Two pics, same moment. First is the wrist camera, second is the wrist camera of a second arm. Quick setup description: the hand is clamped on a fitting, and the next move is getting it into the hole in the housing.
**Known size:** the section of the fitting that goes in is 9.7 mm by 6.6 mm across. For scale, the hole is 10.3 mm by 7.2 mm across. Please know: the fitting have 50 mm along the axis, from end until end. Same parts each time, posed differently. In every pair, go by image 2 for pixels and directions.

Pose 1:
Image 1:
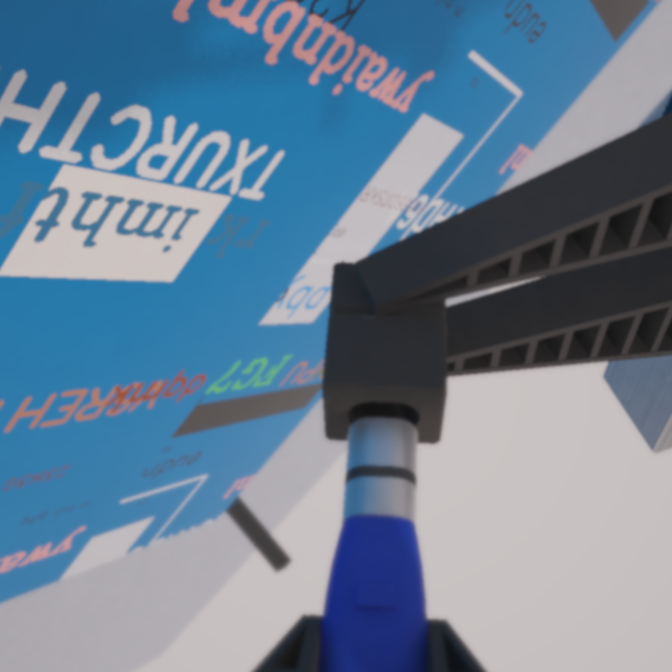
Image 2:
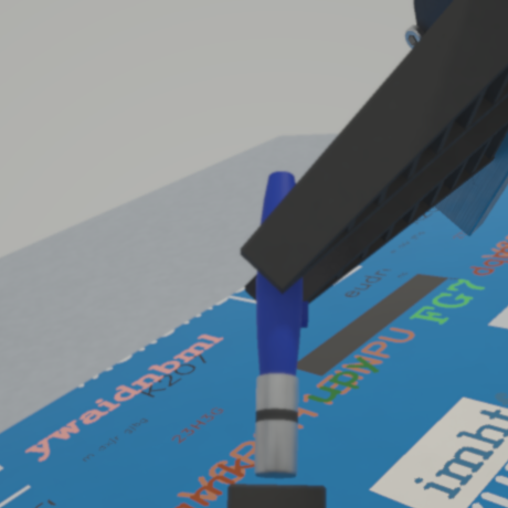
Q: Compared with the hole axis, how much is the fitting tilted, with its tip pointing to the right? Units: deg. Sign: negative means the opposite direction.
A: 0
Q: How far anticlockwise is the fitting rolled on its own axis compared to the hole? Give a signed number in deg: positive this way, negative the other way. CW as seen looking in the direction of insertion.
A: 0
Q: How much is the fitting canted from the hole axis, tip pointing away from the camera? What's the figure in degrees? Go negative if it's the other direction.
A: 0
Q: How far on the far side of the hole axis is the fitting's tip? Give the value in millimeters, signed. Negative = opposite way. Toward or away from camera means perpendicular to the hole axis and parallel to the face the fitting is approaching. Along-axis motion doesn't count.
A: 0
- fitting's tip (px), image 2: (275, 475)

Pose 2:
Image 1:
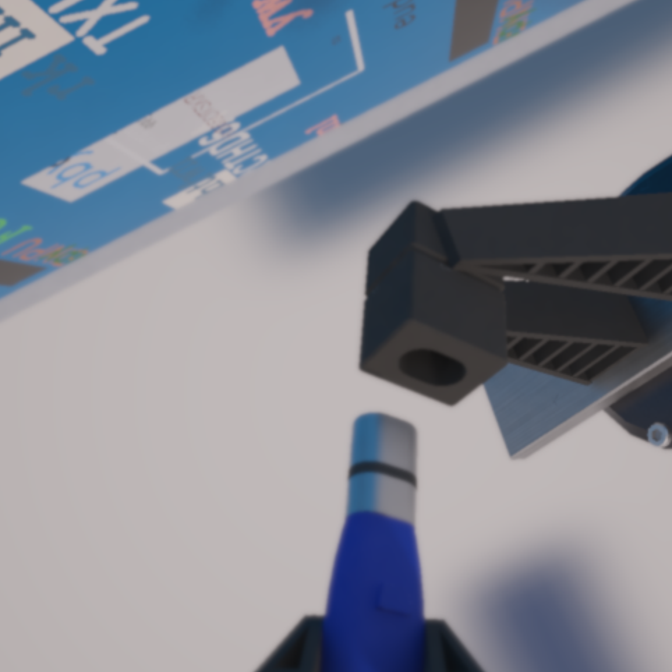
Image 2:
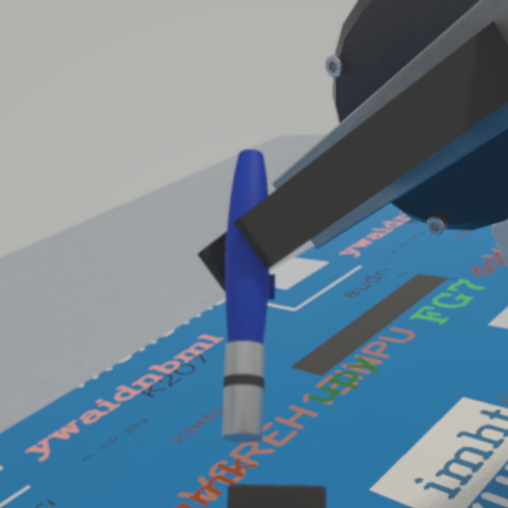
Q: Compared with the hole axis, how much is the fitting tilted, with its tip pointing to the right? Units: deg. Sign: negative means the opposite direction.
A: 0
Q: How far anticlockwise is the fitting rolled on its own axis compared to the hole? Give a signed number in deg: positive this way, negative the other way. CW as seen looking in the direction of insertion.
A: +1
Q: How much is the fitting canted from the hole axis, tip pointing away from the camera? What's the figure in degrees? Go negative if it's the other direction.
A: 0
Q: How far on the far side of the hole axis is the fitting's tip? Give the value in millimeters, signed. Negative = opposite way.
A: +4
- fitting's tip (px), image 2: (242, 438)

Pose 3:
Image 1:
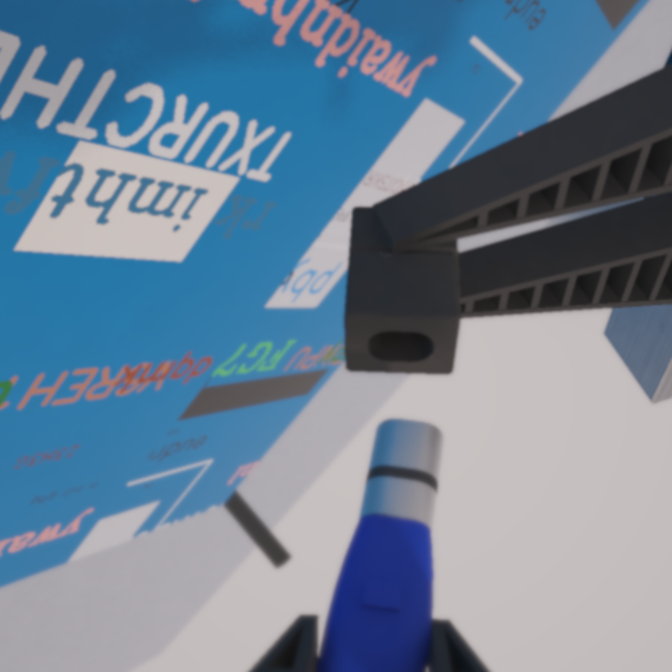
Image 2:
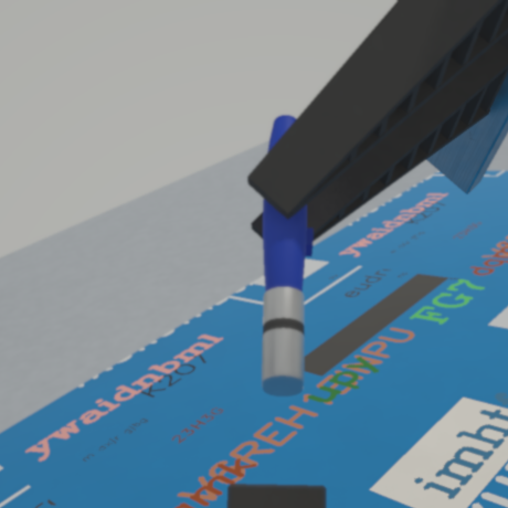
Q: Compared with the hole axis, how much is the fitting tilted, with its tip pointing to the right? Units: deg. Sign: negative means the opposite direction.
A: 0
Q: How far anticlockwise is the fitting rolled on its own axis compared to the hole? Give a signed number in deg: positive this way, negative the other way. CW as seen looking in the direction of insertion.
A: 0
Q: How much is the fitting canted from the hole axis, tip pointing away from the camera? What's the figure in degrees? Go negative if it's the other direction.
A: -7
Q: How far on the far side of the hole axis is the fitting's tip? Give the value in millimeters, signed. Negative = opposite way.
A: -2
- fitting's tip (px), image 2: (282, 386)
